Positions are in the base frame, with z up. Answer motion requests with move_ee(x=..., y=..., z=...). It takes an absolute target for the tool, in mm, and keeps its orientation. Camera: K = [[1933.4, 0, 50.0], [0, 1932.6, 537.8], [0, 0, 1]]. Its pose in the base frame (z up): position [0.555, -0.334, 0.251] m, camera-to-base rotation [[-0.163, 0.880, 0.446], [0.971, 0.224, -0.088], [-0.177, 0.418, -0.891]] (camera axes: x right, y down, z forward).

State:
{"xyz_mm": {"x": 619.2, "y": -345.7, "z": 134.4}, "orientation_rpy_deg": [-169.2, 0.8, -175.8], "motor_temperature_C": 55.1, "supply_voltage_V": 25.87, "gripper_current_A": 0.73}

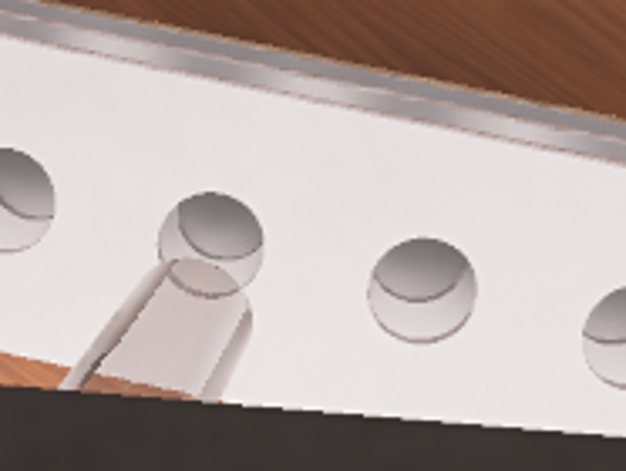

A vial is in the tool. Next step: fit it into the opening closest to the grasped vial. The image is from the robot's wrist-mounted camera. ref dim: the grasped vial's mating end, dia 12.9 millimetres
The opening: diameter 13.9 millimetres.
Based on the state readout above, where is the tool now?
{"x": 619.2, "y": -345.7, "z": 134.4}
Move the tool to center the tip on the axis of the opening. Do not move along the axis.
move_ee(x=622.8, y=-347.5, z=134.8)
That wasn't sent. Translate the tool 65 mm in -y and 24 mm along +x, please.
move_ee(x=643.2, y=-410.7, z=134.4)
